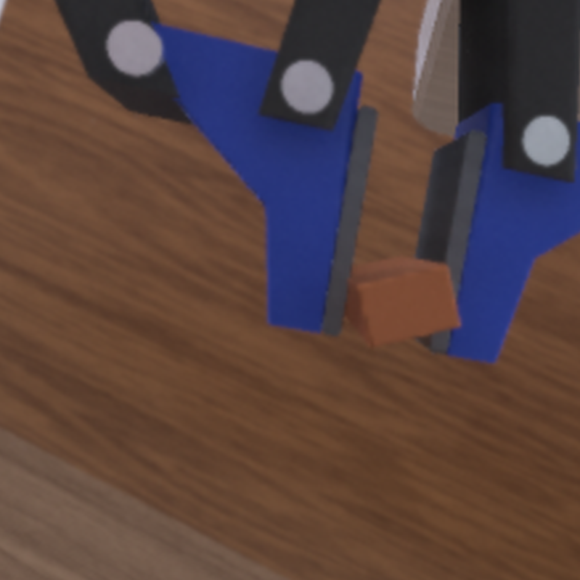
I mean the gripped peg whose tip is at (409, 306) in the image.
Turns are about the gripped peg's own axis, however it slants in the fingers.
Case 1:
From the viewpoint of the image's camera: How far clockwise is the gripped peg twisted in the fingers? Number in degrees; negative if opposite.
-23

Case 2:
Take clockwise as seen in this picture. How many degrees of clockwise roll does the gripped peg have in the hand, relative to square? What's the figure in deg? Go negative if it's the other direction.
-23

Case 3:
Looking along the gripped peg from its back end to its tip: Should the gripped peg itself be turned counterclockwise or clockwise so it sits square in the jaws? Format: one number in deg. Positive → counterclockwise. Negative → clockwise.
23

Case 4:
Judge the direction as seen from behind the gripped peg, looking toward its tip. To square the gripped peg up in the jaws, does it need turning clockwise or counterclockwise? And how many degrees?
23° counterclockwise
